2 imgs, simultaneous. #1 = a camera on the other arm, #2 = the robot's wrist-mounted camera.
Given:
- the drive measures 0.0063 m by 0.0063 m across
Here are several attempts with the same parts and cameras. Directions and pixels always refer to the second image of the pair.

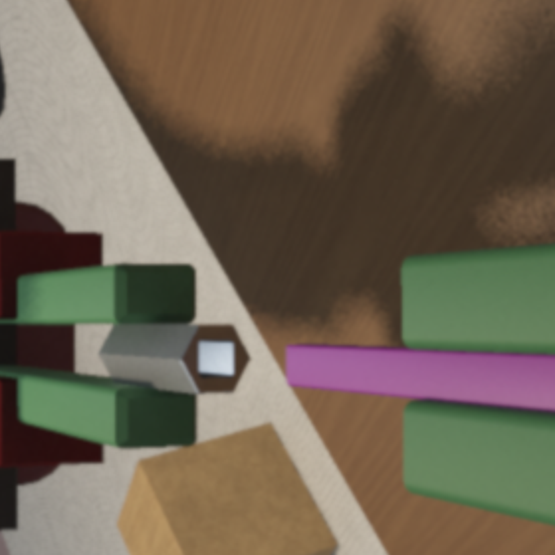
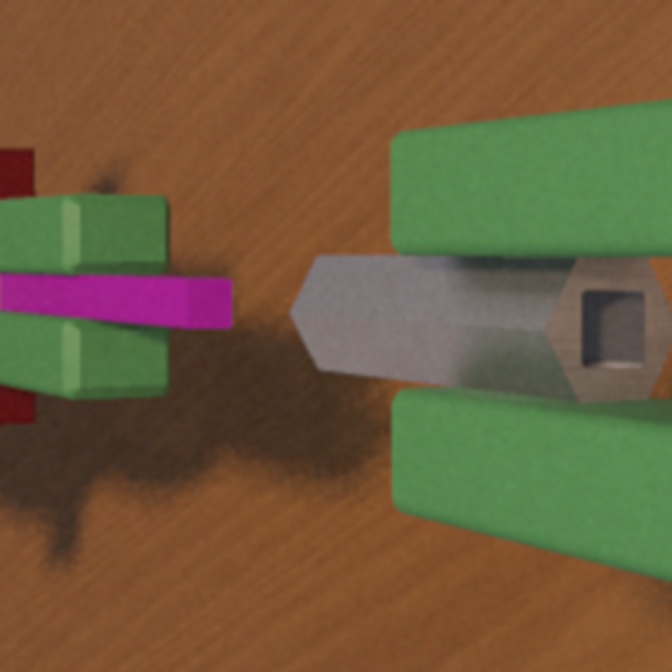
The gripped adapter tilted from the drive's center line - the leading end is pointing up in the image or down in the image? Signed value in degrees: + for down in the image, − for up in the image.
0.0

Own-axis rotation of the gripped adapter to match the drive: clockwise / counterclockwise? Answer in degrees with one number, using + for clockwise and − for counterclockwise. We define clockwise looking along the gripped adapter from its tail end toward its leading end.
0.0

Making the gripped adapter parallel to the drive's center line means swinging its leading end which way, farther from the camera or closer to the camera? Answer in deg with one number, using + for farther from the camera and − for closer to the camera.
0.0

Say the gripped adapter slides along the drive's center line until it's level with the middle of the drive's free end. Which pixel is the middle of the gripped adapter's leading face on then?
x=209, y=303

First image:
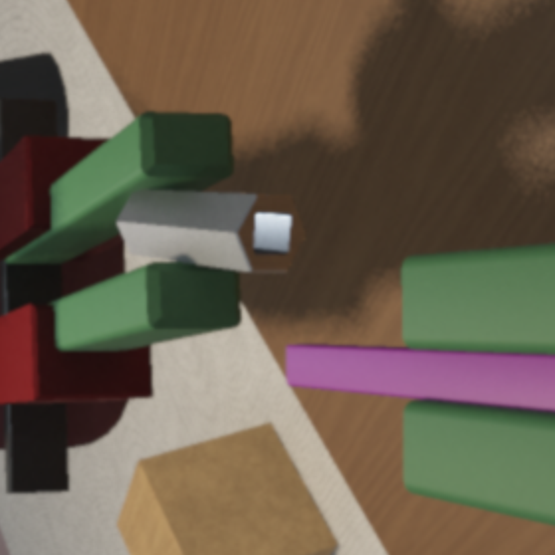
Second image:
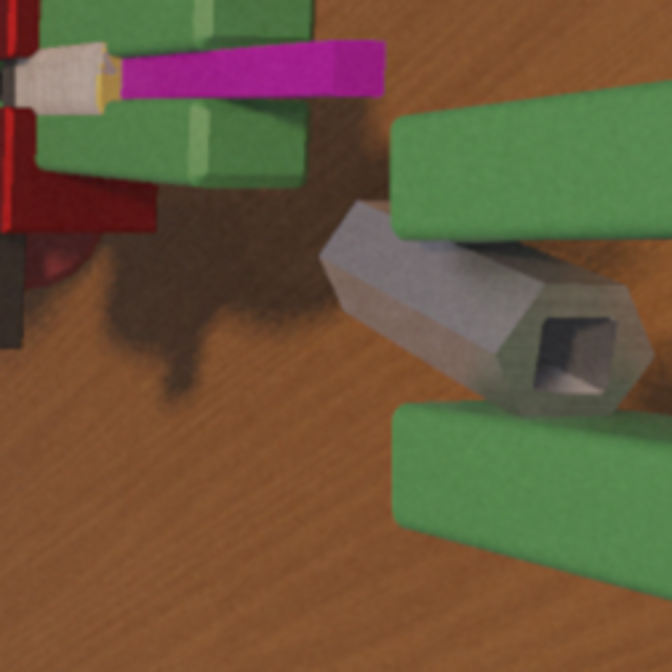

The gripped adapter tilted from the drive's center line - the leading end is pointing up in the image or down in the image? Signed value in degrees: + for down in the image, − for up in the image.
-7.9

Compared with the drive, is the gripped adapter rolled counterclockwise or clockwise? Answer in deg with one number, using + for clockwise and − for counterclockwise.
0.0

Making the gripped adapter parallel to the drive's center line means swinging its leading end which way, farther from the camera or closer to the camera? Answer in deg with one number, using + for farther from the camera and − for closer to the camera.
-6.5

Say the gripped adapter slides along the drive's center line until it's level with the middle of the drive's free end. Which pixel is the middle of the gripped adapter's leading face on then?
x=343, y=250

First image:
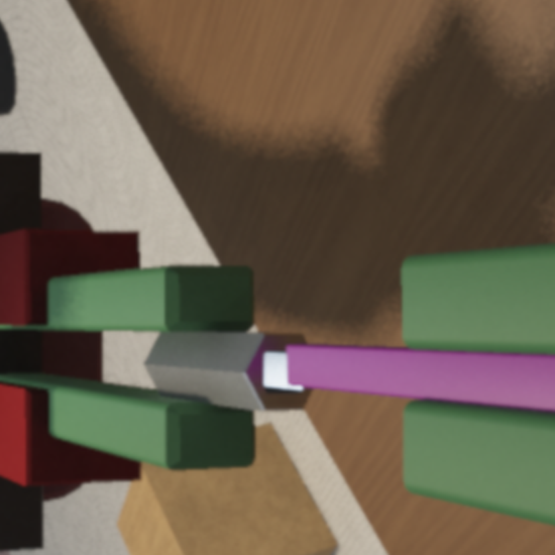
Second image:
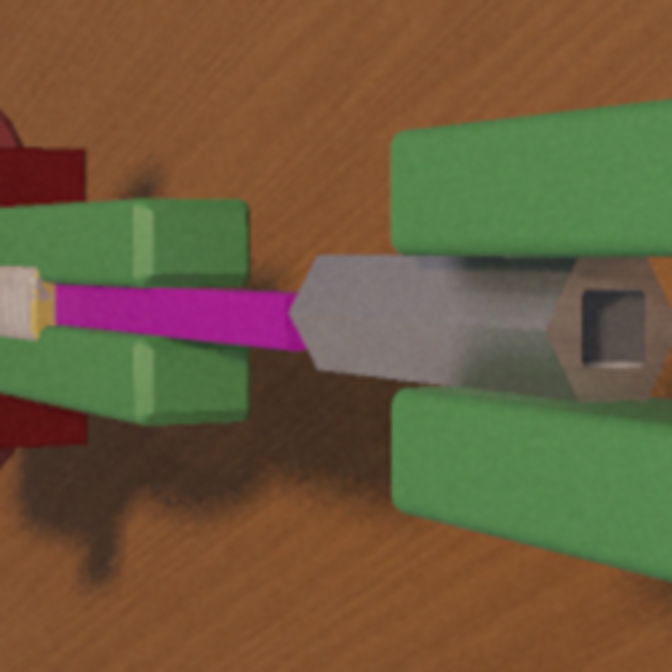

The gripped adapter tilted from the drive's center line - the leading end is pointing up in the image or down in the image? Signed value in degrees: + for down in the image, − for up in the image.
0.0

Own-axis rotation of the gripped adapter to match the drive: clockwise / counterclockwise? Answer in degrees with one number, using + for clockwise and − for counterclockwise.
0.0

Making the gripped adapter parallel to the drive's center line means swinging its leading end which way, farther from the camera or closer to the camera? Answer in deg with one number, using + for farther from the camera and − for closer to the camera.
0.1

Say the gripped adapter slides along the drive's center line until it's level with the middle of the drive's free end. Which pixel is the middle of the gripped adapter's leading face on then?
x=311, y=309

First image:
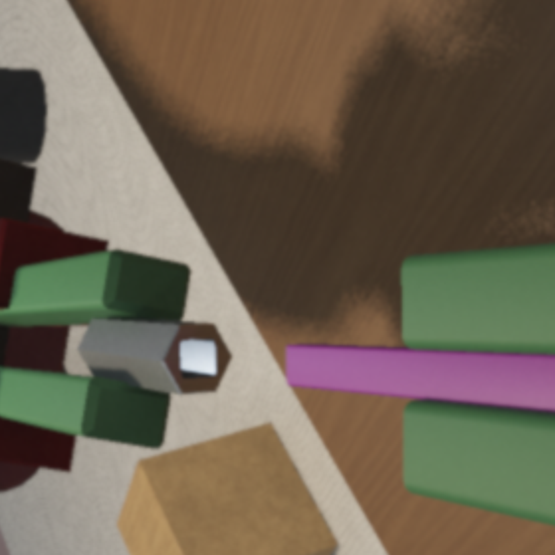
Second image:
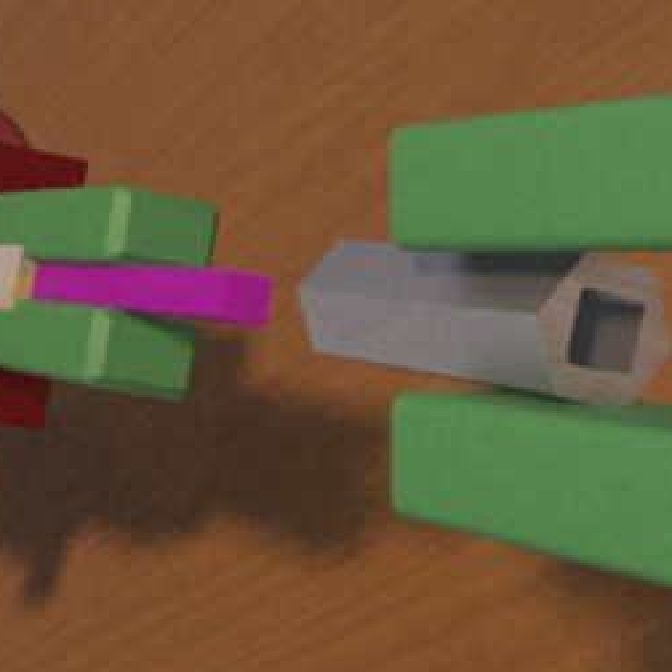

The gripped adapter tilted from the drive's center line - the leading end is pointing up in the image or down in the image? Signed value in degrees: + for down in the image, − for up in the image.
-1.7

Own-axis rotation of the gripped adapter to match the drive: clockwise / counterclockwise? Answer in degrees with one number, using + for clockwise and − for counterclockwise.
-2.5

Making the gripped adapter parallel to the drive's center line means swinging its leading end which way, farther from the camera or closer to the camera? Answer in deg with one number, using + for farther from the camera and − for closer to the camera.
-2.0

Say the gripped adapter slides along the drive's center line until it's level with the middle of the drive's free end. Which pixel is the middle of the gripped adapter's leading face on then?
x=221, y=293

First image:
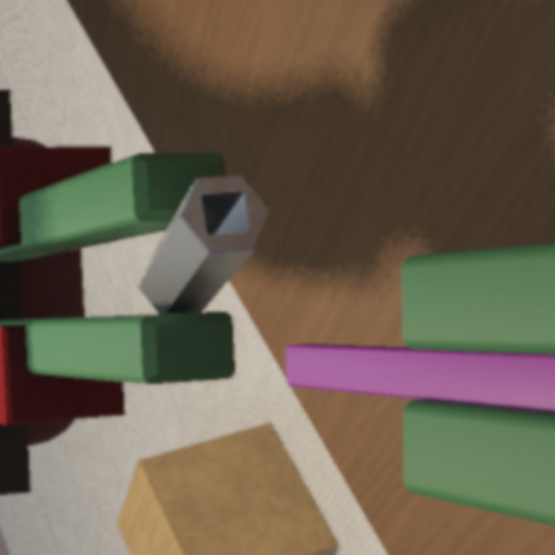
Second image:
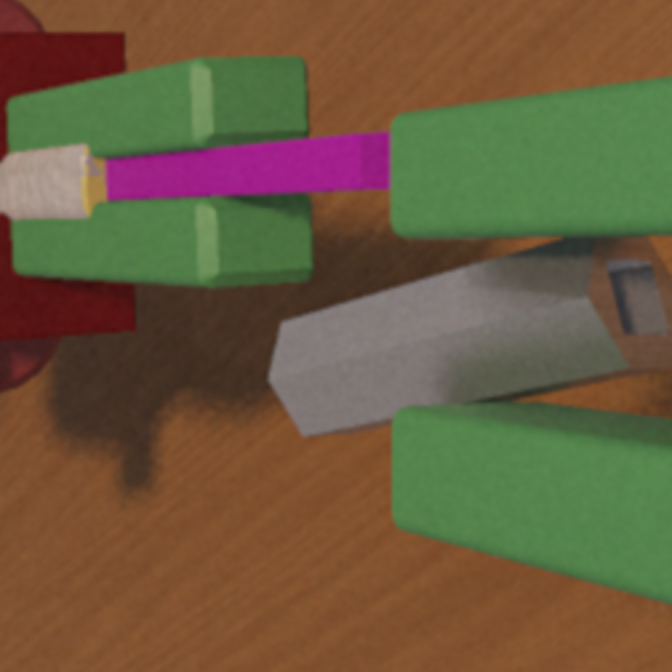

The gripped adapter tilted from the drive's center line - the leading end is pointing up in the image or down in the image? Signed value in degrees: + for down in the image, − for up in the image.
16.3

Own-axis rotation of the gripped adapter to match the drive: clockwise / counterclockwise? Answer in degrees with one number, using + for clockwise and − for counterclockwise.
-2.6

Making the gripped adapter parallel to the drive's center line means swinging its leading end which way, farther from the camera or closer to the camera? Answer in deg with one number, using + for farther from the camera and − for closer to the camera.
13.1

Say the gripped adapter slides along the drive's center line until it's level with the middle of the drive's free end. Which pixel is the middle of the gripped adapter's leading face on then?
x=300, y=376
